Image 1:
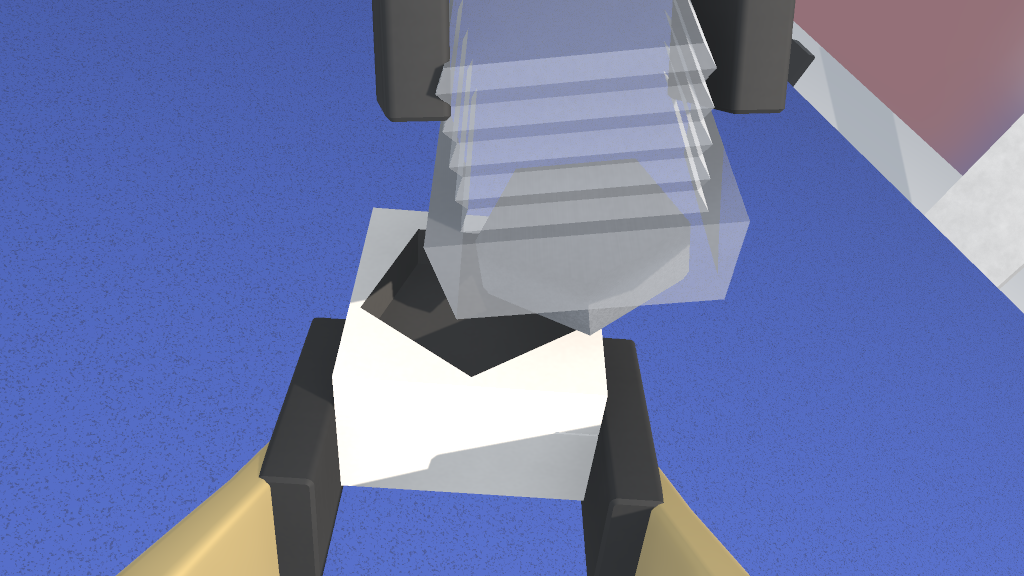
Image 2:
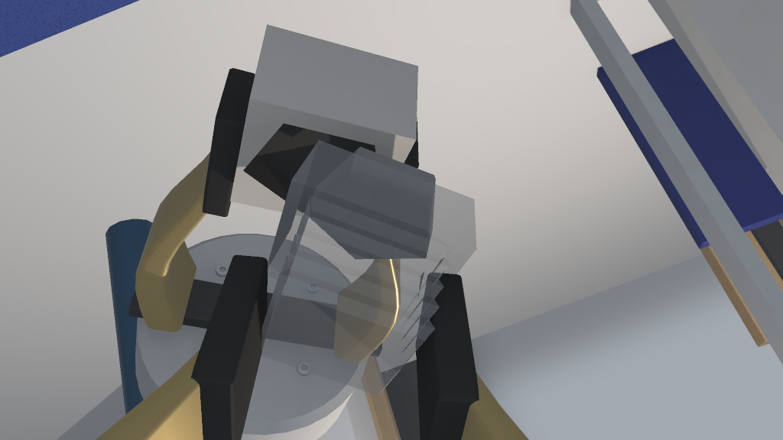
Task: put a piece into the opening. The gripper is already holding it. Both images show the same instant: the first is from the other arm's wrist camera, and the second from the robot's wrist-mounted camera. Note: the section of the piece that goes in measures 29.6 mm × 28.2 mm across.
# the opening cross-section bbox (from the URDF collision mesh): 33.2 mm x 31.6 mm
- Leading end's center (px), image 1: (583, 266)
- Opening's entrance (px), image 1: (477, 291)
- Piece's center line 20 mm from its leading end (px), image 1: (576, 152)
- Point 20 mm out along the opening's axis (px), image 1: (485, 178)
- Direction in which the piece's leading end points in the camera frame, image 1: [0.10, 0.75, 0.65]
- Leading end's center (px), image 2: (382, 191)
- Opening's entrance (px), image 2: (316, 172)
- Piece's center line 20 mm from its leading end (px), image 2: (361, 260)
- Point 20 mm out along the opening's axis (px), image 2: (306, 243)
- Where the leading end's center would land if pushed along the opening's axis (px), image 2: (383, 179)
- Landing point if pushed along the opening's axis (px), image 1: (580, 285)
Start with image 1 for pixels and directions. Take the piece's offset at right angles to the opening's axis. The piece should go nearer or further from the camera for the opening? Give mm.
Nearer, 4 mm.
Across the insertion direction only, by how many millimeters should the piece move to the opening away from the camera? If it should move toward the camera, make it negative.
-4 mm
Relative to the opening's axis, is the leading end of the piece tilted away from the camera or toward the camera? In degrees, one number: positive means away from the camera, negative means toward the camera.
1
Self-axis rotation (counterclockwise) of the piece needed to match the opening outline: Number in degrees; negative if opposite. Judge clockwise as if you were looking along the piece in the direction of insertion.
-1
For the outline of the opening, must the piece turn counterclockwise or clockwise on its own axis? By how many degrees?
1° clockwise
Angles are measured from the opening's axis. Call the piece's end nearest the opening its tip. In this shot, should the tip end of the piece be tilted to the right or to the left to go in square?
It should be tilted to the left.
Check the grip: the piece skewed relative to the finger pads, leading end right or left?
Right
